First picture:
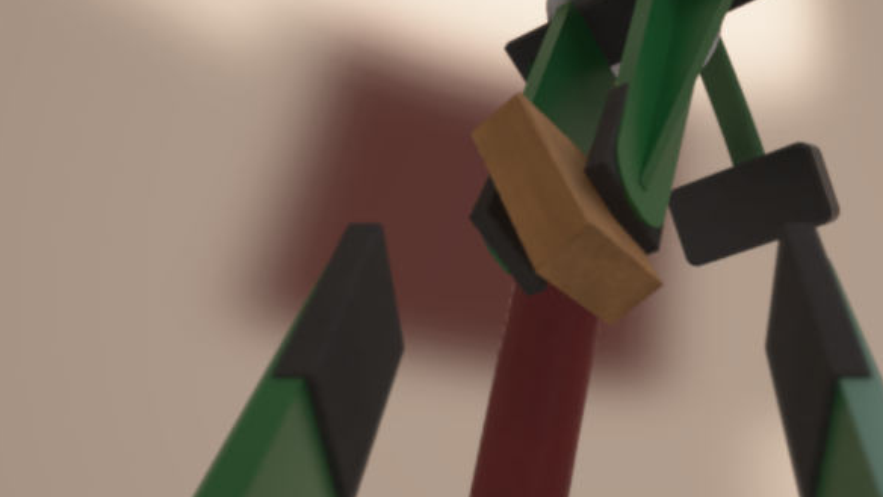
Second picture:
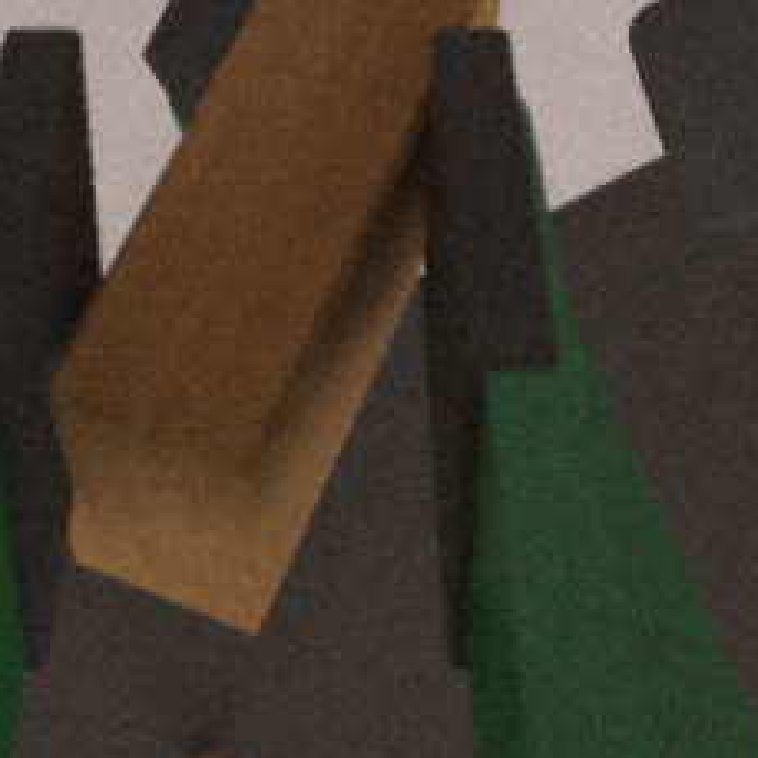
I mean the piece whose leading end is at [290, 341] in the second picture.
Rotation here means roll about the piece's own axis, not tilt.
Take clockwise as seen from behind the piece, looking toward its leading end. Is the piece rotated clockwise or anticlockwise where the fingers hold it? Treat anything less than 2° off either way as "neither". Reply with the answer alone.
clockwise
